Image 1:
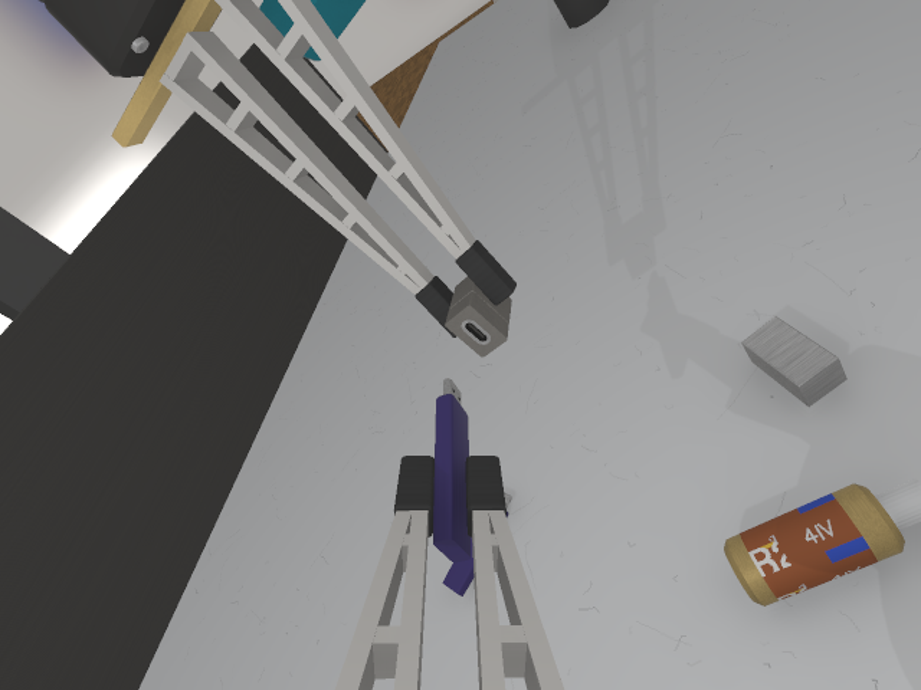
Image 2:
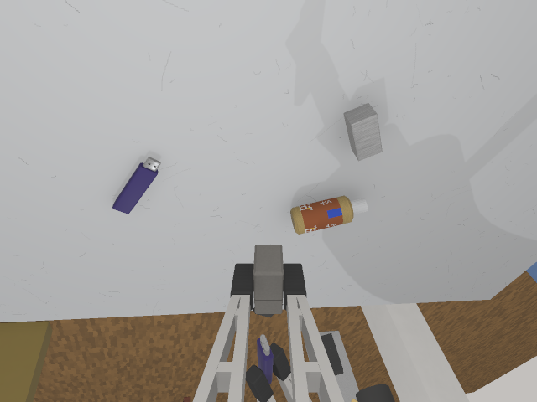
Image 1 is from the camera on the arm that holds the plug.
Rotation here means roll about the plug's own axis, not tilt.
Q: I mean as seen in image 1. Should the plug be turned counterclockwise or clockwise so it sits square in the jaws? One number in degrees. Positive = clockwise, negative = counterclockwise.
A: 25

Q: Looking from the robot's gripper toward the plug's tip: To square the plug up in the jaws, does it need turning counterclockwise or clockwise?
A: Clockwise
